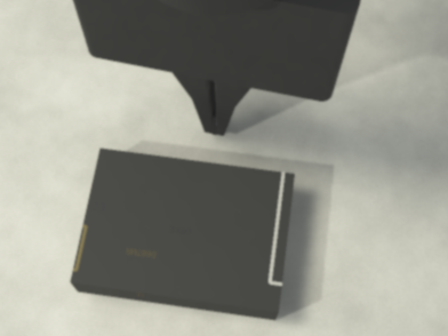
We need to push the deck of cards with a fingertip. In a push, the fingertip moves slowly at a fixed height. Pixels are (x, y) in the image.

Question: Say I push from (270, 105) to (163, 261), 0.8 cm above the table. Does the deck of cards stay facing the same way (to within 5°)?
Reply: Yes.
